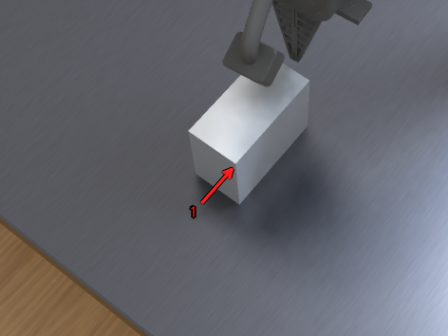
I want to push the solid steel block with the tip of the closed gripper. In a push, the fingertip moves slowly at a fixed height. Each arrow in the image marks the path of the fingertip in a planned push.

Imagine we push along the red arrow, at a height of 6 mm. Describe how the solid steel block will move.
It slides along with almost no turn.
